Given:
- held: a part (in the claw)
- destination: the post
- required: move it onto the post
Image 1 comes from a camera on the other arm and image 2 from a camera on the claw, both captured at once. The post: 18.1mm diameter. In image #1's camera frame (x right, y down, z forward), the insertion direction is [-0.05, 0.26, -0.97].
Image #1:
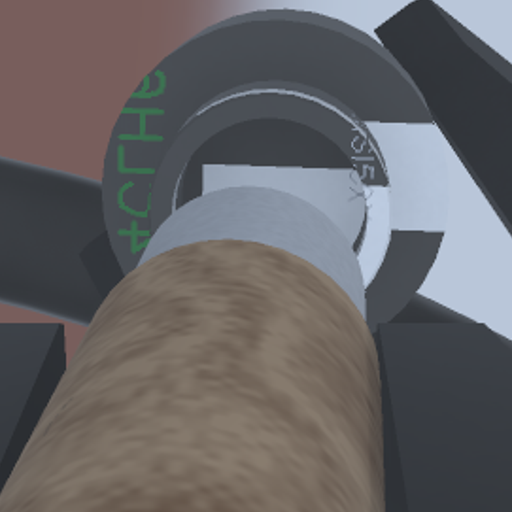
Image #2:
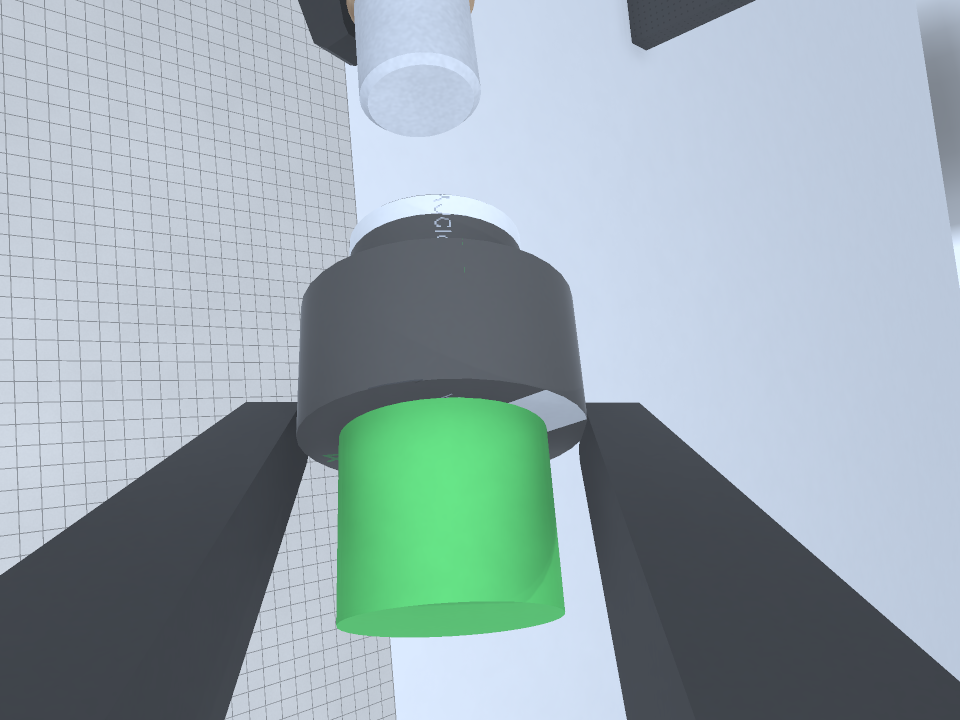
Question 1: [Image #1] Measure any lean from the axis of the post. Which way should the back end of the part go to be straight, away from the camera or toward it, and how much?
Toward the camera, 4 degrees.
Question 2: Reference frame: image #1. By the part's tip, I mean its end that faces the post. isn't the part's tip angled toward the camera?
yes
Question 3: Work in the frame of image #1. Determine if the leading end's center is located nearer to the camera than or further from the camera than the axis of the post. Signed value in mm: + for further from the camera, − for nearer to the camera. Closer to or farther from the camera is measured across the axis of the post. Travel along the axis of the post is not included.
0.0
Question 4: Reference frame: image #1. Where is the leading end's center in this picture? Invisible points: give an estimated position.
(269, 215)
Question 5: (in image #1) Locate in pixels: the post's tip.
(250, 293)
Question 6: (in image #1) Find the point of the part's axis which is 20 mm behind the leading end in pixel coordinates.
(278, 179)
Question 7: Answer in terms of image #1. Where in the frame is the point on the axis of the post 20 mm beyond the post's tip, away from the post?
(266, 227)
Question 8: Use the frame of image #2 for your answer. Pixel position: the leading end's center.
(435, 244)
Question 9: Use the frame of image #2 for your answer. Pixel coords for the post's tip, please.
(421, 103)
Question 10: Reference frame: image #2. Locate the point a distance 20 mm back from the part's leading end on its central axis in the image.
(441, 377)
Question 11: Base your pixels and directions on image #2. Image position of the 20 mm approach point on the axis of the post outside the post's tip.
(432, 217)
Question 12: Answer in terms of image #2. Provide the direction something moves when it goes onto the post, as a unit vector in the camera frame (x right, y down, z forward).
[-0.11, -0.92, 0.39]
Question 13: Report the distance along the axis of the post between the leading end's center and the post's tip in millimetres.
24.4 mm
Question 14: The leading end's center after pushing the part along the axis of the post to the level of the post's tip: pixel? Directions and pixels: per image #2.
(421, 102)
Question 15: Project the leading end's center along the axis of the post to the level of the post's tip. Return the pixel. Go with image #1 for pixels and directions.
(251, 293)
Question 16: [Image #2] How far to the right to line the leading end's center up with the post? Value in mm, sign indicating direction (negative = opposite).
0.0
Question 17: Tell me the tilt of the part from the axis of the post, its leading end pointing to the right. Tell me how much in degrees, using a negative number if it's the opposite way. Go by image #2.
3
